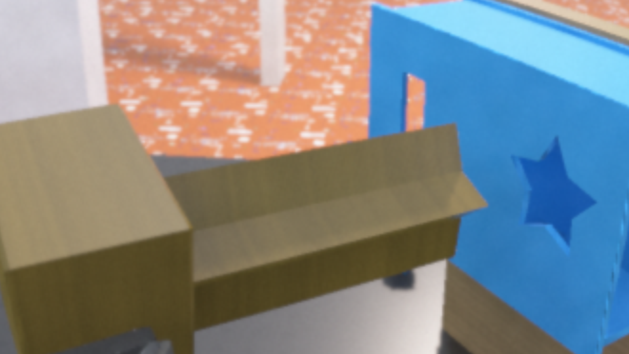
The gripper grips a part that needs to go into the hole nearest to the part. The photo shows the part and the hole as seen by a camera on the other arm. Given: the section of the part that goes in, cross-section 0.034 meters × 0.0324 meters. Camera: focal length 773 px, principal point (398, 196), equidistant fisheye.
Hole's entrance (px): (549, 195)
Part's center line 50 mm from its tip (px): (257, 228)
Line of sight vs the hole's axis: 48.4°
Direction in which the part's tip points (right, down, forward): [0.83, -0.19, 0.52]
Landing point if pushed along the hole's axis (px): (552, 154)
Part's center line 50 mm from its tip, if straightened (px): (258, 237)

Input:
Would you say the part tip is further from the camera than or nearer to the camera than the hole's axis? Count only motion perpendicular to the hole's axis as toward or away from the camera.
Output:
Nearer

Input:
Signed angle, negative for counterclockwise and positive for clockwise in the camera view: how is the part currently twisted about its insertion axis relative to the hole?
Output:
9.7°

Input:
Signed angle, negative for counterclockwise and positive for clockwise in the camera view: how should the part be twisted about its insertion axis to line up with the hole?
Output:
-9.7°

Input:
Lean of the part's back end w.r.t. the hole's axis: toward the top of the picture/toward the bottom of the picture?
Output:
Up
